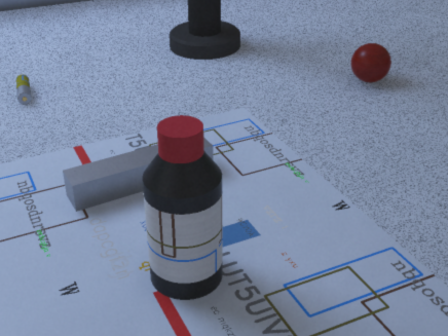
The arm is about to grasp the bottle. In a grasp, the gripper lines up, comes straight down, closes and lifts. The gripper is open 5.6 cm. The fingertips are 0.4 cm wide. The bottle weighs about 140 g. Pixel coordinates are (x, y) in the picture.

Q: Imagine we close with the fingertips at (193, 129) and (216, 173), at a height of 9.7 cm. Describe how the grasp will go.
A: It slips out as the fingers close.
